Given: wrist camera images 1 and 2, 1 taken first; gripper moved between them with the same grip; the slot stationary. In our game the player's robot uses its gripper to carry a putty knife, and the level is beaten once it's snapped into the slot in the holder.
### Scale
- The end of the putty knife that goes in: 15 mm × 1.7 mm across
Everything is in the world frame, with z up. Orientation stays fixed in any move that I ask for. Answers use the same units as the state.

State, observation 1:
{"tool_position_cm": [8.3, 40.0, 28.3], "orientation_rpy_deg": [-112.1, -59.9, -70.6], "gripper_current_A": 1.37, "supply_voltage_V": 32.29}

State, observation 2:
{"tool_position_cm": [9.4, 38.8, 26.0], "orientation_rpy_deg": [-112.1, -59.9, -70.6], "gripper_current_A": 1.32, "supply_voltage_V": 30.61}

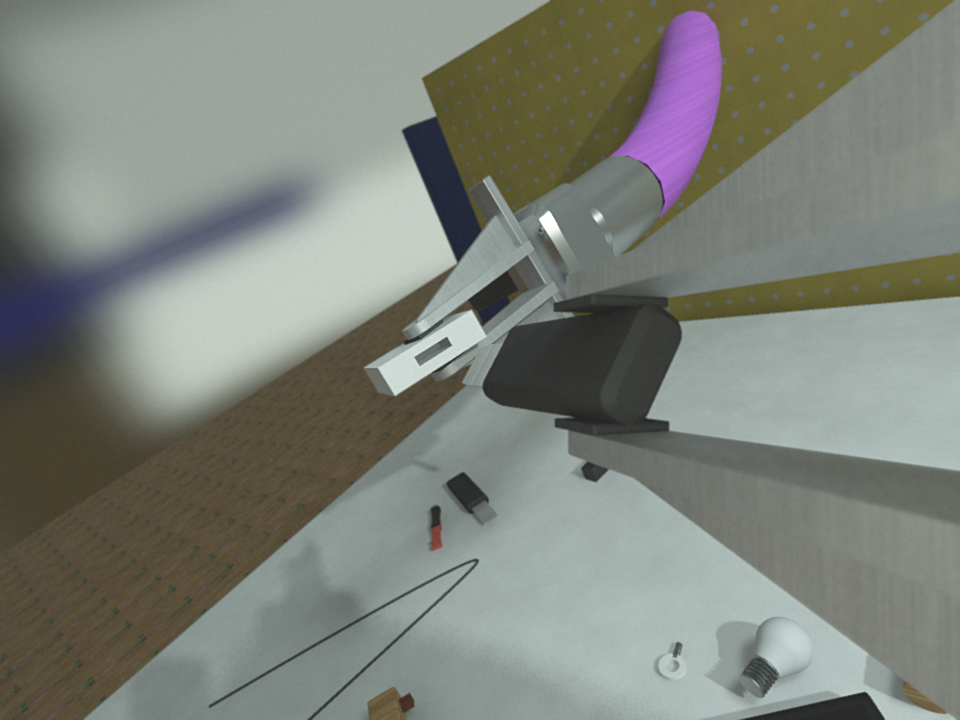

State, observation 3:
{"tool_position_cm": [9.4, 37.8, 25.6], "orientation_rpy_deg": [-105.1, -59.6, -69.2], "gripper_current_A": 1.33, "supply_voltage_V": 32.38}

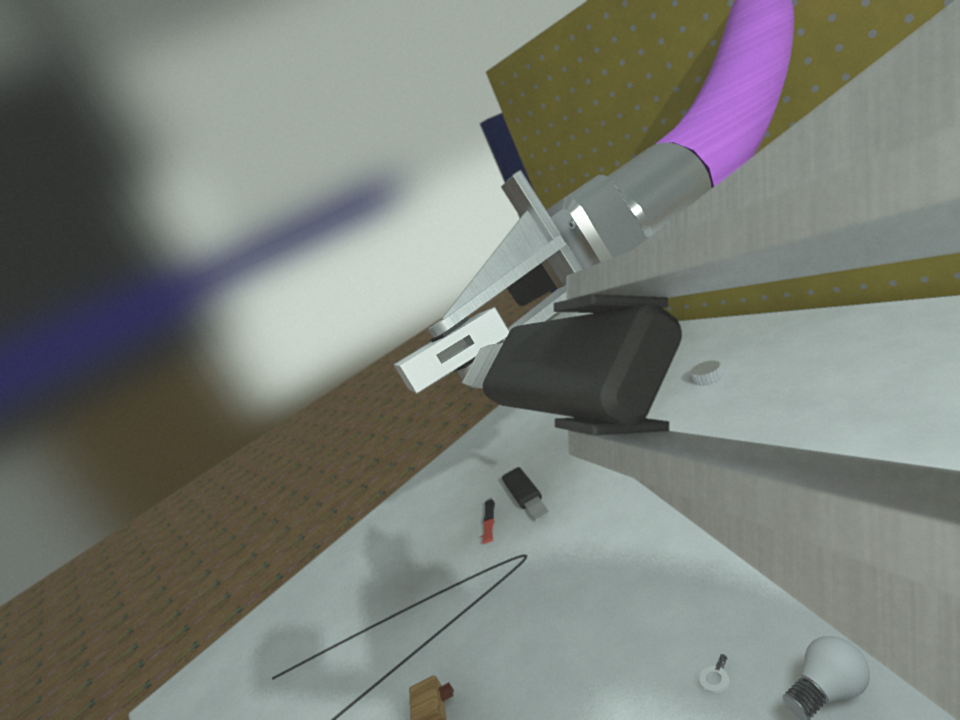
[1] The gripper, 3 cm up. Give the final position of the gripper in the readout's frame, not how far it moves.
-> [9.4, 37.8, 28.6]

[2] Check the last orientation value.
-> [-105.1, -59.6, -69.2]

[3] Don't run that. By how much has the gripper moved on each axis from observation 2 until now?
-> [0.0, -1.0, -0.4]
